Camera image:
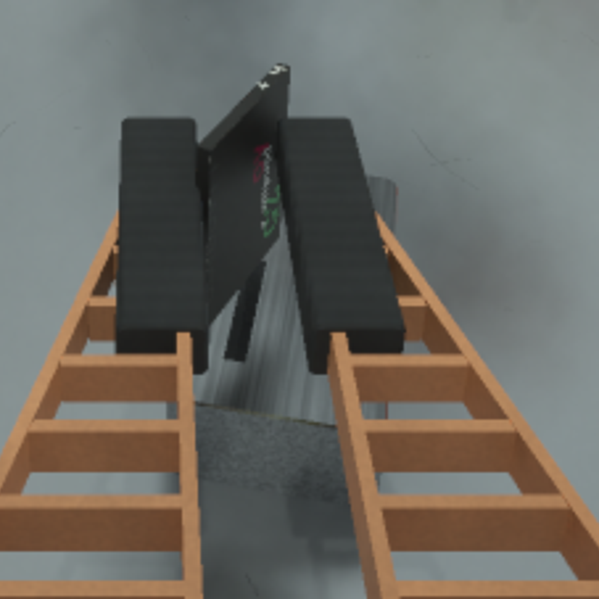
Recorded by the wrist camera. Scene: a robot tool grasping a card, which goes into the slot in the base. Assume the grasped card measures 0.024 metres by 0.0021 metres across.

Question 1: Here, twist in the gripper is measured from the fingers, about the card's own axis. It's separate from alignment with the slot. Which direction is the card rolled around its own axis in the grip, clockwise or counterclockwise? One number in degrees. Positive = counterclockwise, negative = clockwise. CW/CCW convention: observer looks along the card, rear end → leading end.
-31.6

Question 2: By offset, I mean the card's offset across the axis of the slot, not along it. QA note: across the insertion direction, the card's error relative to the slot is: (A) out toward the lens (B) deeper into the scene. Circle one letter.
A

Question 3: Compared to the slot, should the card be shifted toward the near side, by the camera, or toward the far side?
Toward the far side, 6 mm.

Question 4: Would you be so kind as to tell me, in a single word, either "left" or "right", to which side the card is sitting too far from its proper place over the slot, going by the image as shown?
left

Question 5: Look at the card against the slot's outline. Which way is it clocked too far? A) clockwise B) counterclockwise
A

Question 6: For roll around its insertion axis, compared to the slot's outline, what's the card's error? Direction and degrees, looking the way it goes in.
Clockwise 19.2°

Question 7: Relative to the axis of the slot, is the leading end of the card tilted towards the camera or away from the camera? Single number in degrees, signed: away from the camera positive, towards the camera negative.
5.2
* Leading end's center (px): x=237, y=281
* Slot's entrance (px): x=246, y=307
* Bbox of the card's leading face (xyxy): [192, 233, 279, 333]
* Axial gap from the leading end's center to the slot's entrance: 0.010 m
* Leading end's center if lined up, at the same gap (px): x=249, y=257
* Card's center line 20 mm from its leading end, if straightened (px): x=244, y=166
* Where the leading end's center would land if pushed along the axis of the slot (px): x=234, y=332
